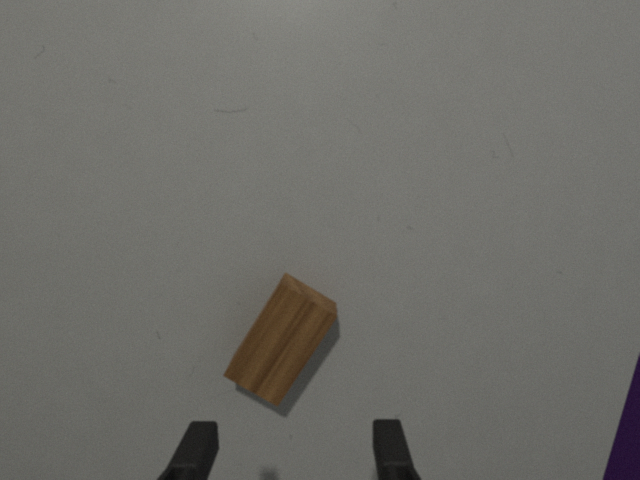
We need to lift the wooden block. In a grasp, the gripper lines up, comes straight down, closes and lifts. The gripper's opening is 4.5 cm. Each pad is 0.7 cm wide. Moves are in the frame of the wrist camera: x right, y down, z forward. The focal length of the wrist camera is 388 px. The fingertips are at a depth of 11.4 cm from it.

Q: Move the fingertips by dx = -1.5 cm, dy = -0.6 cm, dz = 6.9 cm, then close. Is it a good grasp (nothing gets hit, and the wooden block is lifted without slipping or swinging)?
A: Yes.
